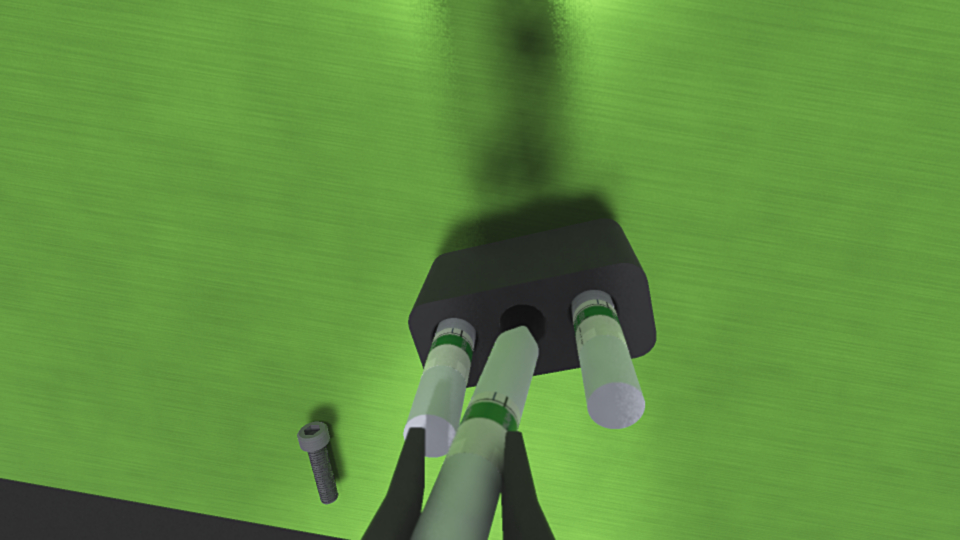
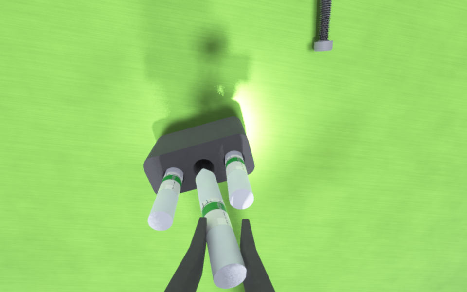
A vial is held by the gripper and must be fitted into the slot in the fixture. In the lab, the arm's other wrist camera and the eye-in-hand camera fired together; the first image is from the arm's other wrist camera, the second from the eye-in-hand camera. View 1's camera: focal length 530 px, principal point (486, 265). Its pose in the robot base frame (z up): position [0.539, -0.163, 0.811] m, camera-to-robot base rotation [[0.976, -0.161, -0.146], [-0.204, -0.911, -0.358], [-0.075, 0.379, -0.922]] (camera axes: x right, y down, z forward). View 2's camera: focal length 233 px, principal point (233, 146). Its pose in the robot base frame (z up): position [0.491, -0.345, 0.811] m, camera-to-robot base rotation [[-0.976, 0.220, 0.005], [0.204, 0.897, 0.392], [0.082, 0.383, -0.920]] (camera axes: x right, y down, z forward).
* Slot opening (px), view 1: (522, 326)
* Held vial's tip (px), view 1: (523, 330)
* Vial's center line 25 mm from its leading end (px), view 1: (510, 367)
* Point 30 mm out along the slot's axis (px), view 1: (521, 371)
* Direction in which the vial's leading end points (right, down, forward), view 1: [0.23, -0.37, 0.90]
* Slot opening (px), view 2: (203, 168)
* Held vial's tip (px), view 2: (203, 170)
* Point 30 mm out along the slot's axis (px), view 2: (202, 188)
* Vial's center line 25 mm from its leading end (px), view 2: (207, 186)
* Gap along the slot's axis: 0.3 cm
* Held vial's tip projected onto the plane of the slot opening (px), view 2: (203, 168)
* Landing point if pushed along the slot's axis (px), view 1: (523, 326)
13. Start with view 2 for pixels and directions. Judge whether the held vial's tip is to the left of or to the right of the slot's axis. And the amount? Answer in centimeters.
0.0 cm
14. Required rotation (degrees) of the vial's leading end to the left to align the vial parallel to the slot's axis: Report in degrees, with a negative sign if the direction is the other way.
-9
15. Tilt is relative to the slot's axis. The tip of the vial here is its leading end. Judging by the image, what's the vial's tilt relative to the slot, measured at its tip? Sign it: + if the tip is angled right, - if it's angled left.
-9°
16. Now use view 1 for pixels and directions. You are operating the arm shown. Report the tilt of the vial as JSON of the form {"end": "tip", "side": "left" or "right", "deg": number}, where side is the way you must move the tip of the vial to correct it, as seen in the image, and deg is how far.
{"end": "tip", "side": "left", "deg": 9}
